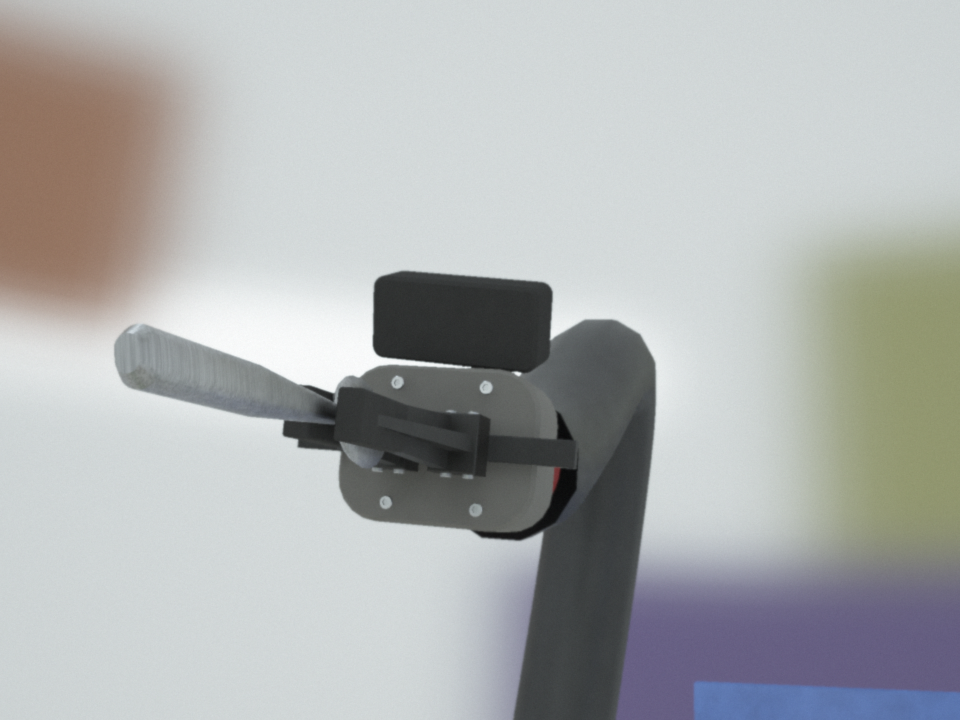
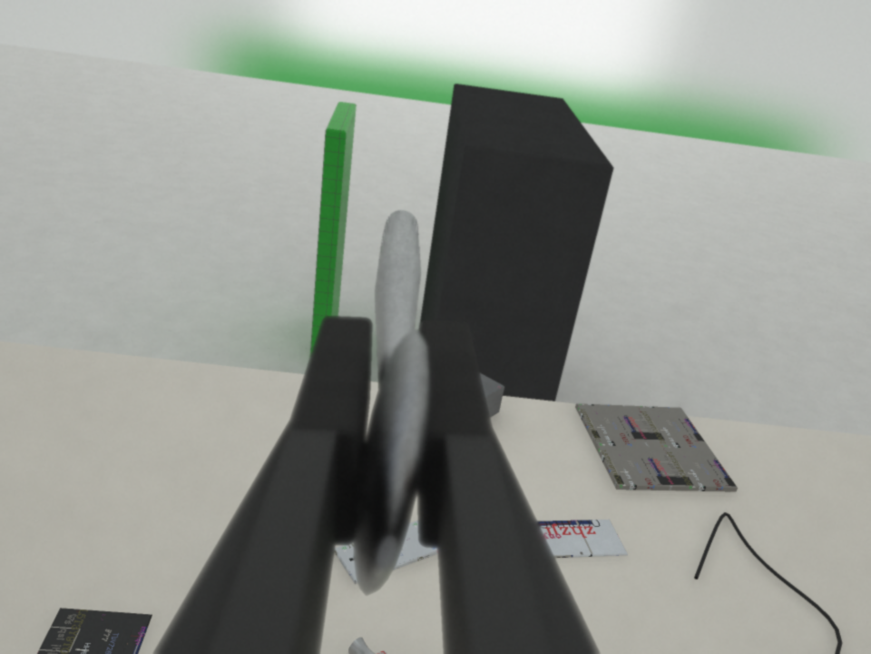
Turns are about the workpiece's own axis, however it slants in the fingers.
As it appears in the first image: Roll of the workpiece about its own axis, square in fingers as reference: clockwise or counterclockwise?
Counterclockwise
